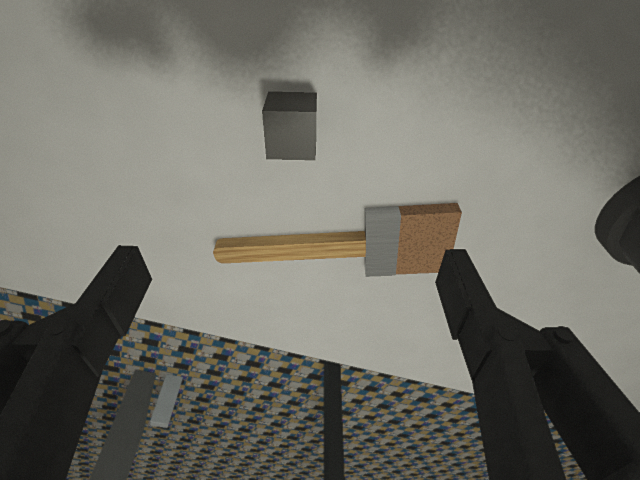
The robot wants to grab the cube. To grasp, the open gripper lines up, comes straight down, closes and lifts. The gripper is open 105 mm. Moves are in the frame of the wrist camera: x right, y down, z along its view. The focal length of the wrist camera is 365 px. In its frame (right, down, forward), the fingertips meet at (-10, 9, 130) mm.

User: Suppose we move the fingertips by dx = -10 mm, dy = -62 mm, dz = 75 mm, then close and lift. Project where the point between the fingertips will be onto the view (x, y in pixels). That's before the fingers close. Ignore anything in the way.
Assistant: (284, 145)

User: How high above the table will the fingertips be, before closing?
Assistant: 41 mm

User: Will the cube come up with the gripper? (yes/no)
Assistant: no
